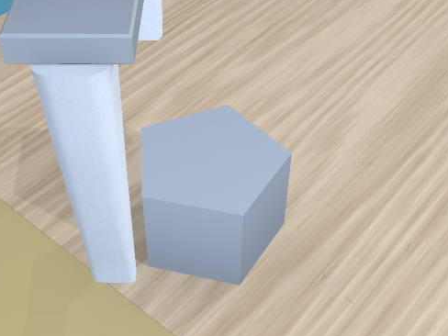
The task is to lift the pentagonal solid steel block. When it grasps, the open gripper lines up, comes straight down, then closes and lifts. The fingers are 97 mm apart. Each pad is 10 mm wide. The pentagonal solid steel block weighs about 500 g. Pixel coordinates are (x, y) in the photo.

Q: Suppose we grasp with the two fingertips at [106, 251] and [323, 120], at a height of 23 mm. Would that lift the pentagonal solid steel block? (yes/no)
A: yes
